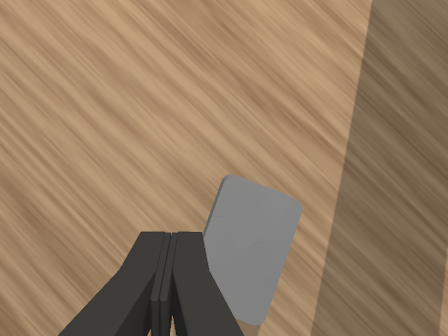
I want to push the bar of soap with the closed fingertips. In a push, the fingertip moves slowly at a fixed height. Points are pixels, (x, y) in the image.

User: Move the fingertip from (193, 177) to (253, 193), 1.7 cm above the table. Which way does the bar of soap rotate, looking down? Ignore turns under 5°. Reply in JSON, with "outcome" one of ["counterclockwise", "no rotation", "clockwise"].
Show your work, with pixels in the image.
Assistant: In the image, it goes mostly right.
The center of mass is at (242, 245).
The push's line passes above the center of mass.
Pushing right, above the center of mass, turns it clockwise.
Answer: {"outcome": "clockwise"}
